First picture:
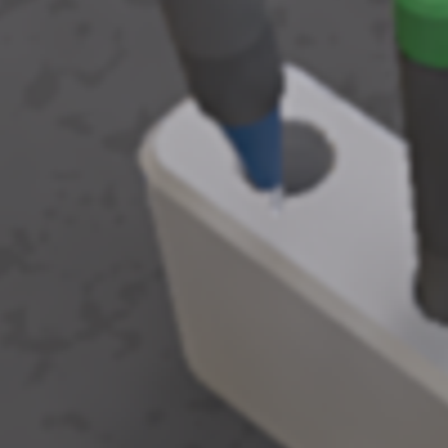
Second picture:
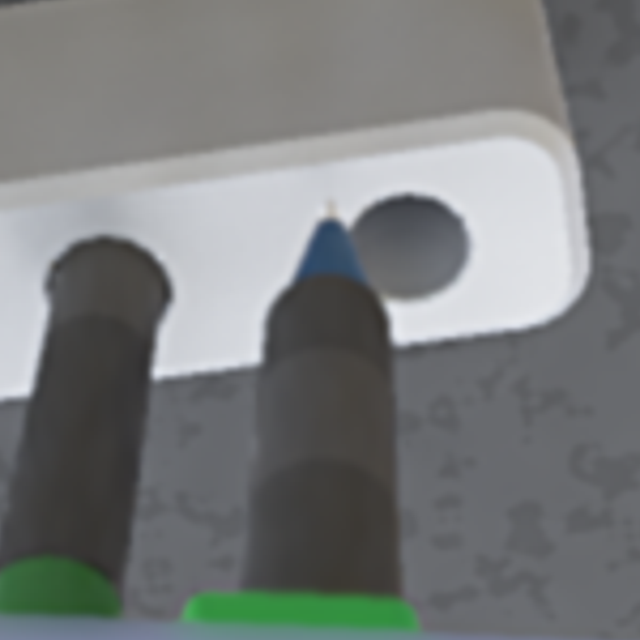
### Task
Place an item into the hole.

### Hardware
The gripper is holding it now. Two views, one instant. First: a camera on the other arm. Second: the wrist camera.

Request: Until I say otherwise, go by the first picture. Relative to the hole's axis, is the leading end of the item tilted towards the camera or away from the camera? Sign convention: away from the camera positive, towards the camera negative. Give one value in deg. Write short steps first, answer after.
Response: If it were straight, the item would be seen about 38° from end-on
It's seen about 34° from end-on
Its back end leans 38 - 34 = 4° towards the camera, so its leading end points away from the camera
Answer: 4

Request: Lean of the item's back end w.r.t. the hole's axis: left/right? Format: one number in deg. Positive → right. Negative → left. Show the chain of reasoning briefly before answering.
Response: Leading end at [278, 210]
30 mm back along its center line: [230, 57]
If it were straight, that would be at [250, 41]
The difference has a component of 22.5 px left
At about 9.48 px/mm, that's 22.5 / 9.48 = 2.4 mm
Its back end leans asin(2.4 / 30) = 5° that way, so its leading end points right
Answer: -5

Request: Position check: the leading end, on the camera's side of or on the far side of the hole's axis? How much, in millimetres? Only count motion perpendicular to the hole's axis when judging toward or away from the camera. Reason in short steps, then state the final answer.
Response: The first picture: leading end at [278, 210], hole at [285, 157]
The second picture: leading end at [331, 204], hole at [408, 249]
Let g be the gap along the axis, d the offset away from the first picture's camera, and s the offset to the right in the first picture
s ≈ -1.8 mm
In the first picture it looks -5.9 mm out along the axis: 0.62 g + 0.78 d = -5.9
In the second picture it looks -6.7 mm across the axis (right is positive): 0.84 d - 0.55 s = -6.7
Solving: g = 2.0 mm, d = -9.2 mm
Answer: Camera's side, 9.2 mm

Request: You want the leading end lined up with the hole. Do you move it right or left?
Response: Right
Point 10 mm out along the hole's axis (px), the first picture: [277, 104]
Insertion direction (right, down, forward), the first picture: [-0.02, 0.61, 0.79]
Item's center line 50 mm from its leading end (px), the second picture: [323, 505]
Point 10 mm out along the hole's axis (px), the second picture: [412, 307]
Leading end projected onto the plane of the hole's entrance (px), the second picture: [331, 193]
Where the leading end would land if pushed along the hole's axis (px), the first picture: [279, 220]
